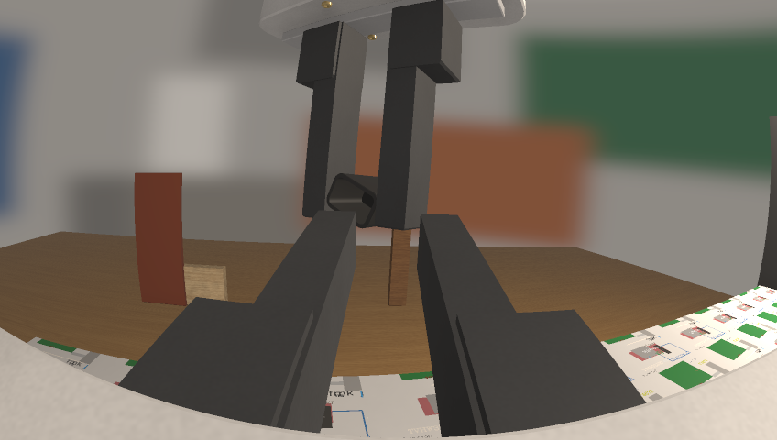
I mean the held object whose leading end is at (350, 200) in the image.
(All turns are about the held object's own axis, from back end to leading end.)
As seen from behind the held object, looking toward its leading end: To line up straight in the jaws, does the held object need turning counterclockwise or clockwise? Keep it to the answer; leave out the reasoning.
clockwise
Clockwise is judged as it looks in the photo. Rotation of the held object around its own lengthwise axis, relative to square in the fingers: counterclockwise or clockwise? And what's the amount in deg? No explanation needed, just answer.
clockwise, 24°
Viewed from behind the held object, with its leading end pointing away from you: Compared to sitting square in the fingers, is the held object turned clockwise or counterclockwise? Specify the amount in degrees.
counterclockwise, 24°
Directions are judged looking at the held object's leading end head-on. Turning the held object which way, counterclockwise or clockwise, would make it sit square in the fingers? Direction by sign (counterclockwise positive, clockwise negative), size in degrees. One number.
24
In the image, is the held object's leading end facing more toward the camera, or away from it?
toward
